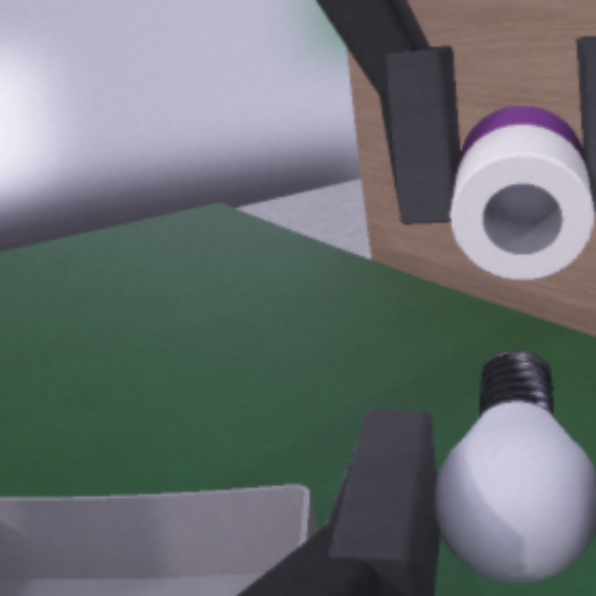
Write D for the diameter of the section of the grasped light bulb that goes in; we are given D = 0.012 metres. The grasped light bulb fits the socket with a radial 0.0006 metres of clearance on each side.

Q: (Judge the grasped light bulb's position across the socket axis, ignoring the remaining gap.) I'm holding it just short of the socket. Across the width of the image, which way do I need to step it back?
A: To the right.

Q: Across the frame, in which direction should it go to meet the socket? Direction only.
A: right

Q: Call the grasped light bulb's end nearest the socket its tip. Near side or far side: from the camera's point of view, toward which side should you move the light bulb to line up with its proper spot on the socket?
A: Near side

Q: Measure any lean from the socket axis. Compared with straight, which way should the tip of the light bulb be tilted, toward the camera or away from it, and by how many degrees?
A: Away from the camera, 9°

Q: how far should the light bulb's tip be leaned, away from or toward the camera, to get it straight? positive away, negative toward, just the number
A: +9°

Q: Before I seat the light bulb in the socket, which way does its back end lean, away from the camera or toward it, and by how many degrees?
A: Away from the camera, by 9 degrees.
